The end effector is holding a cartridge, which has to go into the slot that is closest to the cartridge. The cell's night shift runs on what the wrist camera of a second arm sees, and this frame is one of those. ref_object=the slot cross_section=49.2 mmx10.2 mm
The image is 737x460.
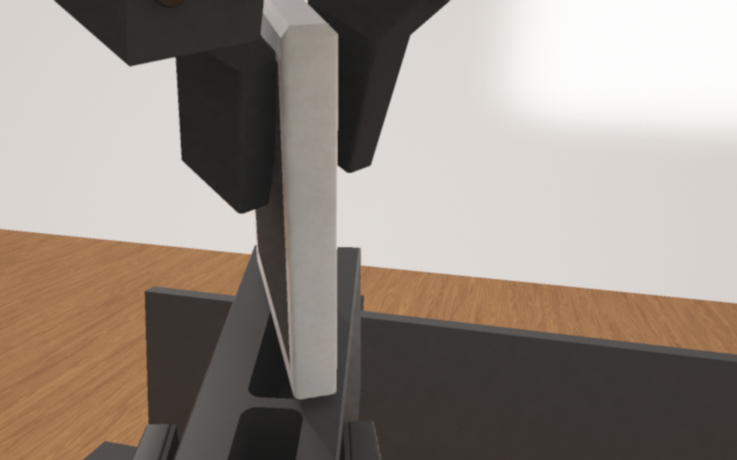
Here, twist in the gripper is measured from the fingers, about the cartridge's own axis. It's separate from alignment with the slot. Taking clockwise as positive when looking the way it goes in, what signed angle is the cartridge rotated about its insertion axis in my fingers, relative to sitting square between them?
29.2°
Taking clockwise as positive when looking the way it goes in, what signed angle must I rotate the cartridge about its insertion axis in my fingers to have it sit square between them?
-29.2°
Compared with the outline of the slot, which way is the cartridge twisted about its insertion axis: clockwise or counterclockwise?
It's twisted counterclockwise.
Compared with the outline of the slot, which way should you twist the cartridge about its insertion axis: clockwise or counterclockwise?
Twist it clockwise.
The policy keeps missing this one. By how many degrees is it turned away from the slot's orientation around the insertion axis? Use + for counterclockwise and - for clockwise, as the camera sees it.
17.8°
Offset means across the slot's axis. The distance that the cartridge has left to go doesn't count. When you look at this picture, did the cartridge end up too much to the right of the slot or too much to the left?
left
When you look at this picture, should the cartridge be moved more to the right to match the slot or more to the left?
right
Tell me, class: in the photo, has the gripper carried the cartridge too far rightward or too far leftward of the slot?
It has carried it too far leftward.
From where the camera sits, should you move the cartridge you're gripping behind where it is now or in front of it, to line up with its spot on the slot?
Behind
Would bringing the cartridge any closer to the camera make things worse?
Yes
